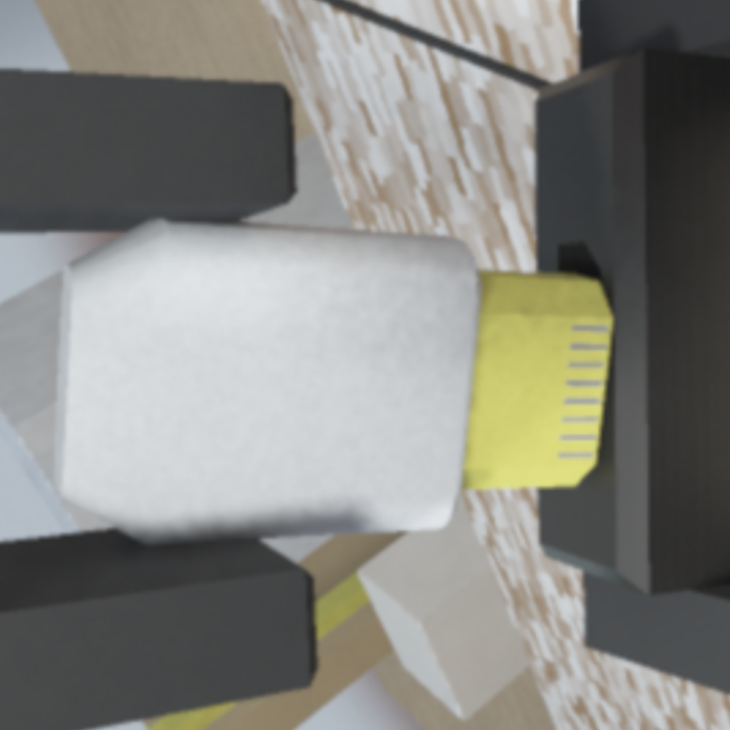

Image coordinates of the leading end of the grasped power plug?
(584, 382)
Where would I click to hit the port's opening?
(579, 346)
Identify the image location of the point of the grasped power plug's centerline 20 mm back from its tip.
(366, 381)
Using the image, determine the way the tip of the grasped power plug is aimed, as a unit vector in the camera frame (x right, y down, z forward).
[0.90, 0.03, 0.44]
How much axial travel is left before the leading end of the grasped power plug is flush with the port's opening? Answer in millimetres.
0.5 mm
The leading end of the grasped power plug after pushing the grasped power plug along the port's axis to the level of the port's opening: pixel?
(589, 382)
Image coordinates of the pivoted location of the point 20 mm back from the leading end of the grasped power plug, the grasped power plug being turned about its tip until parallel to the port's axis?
(366, 391)
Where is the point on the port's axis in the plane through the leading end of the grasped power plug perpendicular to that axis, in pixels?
(575, 346)
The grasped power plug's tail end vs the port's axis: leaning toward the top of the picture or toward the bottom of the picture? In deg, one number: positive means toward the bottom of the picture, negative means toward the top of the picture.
-2
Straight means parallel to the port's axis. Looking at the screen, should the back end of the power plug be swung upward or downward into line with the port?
downward
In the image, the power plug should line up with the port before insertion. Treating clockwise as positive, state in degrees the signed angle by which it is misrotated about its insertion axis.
+10°
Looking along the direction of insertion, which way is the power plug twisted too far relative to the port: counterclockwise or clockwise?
clockwise
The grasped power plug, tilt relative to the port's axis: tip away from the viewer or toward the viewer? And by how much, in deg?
0 deg
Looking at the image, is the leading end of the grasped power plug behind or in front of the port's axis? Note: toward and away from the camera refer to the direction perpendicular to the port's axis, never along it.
in front
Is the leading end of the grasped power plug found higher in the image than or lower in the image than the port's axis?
lower
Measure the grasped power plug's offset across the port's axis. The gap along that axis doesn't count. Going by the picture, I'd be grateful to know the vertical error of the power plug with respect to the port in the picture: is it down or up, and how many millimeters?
Down, 3.2 mm
